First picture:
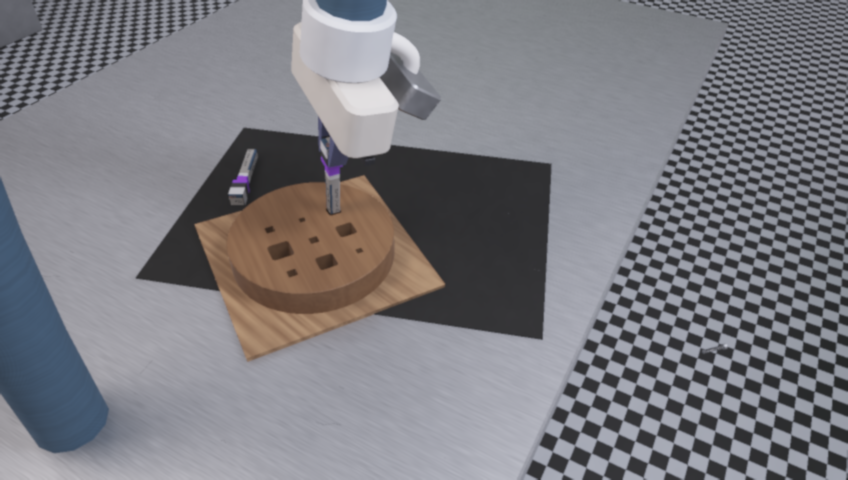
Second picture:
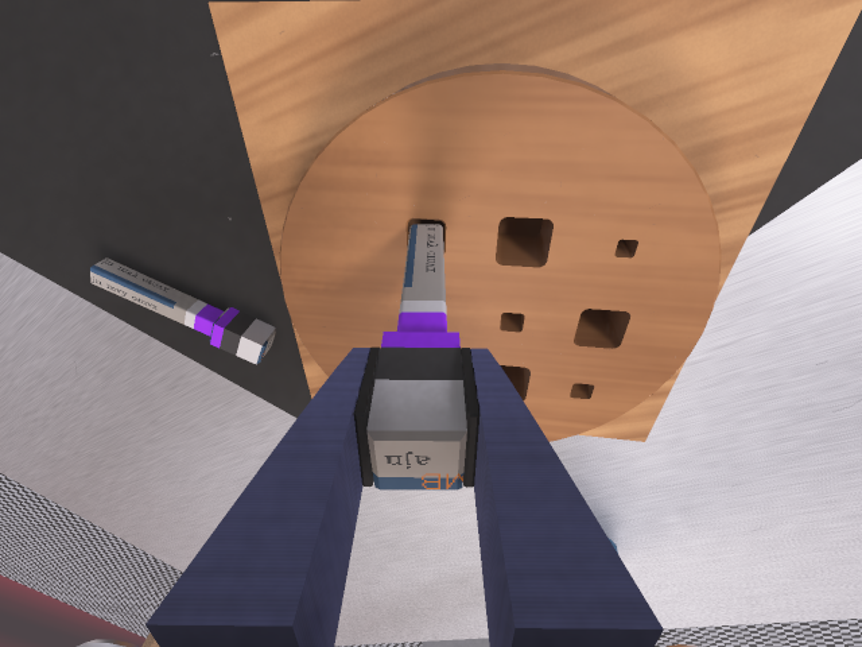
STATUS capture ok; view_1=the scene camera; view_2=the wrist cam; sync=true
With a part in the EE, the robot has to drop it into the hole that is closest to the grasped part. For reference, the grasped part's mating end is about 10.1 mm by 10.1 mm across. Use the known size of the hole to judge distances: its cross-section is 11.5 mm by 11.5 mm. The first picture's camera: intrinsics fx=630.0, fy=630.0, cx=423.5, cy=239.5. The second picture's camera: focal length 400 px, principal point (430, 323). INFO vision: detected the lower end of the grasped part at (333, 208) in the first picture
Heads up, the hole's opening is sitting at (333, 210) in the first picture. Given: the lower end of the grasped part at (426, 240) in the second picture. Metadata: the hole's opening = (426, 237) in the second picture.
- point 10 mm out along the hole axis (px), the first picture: (332, 201)
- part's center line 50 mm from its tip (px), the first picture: (332, 169)
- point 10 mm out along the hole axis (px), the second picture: (421, 251)
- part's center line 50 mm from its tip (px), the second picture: (422, 339)
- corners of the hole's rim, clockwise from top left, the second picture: (407, 219), (444, 221), (444, 255), (408, 253)
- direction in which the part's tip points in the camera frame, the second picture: [0.01, -0.59, 0.81]
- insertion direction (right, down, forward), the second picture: [0.14, -0.59, 0.80]
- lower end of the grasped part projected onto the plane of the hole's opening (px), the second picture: (427, 237)
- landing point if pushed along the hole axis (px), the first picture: (333, 210)

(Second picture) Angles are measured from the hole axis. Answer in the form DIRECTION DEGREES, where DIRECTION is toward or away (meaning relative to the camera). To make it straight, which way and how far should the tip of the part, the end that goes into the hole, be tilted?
toward 3

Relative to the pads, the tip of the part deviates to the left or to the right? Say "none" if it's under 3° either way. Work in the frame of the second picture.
none

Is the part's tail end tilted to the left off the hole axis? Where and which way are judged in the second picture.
no

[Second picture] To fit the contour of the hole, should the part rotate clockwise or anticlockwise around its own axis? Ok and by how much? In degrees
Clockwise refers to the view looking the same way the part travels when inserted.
0°

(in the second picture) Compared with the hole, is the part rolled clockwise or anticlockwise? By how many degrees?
0°

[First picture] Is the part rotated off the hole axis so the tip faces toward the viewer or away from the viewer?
away

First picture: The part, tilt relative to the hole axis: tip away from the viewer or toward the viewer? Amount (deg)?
away, 7°

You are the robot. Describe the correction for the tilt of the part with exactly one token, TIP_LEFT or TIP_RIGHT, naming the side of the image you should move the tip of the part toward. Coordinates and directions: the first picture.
TIP_RIGHT

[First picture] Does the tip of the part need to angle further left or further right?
Further right
